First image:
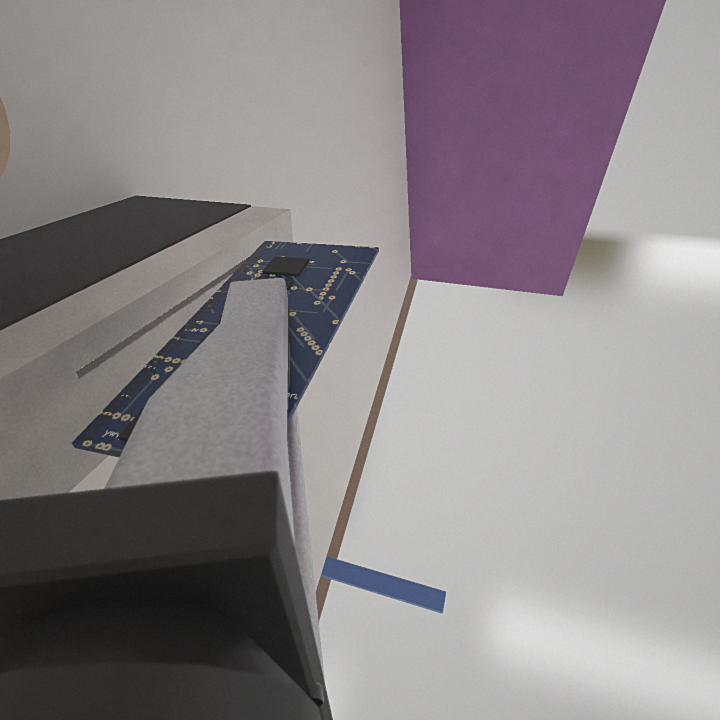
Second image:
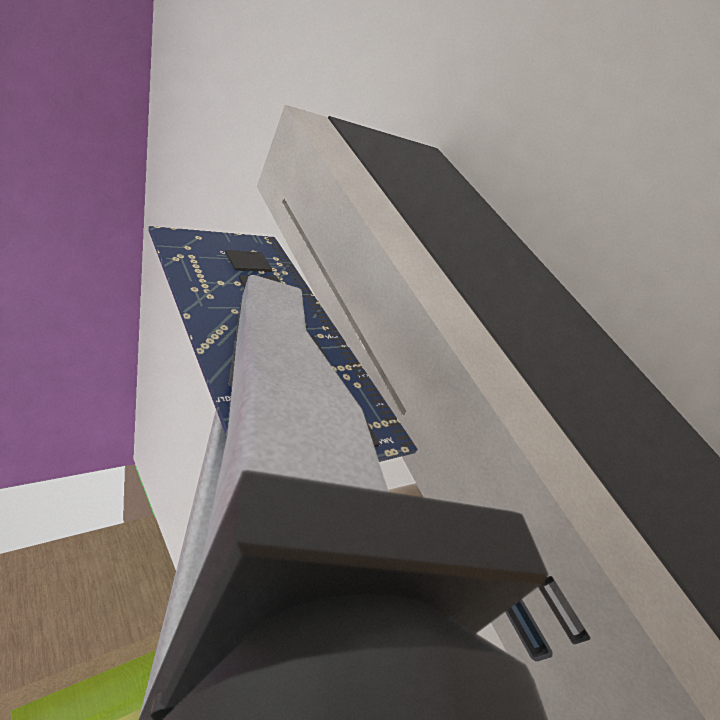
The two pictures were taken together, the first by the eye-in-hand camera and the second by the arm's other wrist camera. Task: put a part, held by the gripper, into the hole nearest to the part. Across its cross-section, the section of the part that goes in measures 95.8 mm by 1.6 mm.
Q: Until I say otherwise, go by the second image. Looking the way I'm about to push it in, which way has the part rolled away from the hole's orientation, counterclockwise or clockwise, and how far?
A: Counterclockwise, 8°.
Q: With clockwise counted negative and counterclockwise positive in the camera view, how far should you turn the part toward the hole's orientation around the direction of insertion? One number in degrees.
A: -8°
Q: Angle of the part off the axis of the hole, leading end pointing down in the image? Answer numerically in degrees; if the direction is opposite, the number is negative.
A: 0
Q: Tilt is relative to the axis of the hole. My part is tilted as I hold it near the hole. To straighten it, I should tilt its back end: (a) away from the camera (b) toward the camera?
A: b
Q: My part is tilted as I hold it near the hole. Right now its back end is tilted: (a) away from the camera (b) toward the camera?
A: a
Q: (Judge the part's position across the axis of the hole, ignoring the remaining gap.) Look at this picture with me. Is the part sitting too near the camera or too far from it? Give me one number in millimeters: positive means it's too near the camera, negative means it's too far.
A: +10.1 mm
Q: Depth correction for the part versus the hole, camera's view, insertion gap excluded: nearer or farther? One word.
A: farther
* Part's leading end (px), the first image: [194, 317]
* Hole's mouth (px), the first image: [199, 293]
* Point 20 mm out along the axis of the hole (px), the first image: [256, 301]
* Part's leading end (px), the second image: [331, 323]
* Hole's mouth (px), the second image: [334, 290]
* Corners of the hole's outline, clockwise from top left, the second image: [285, 201], [402, 405], [398, 409], [283, 205]
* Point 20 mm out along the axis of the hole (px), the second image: [278, 288]
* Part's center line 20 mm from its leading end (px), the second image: [269, 325]
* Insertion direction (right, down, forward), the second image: [0.80, -0.06, 0.60]
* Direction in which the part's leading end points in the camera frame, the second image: [0.82, -0.07, 0.56]
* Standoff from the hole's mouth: 7.9 mm
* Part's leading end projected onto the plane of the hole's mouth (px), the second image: [352, 323]
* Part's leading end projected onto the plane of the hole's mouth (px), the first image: [170, 313]
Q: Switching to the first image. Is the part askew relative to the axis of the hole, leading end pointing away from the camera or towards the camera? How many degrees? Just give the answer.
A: 0 degrees
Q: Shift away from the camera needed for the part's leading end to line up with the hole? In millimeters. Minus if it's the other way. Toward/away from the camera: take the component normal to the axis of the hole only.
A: 12.5
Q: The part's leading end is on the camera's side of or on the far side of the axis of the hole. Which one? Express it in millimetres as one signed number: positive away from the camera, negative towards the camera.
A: -12.5
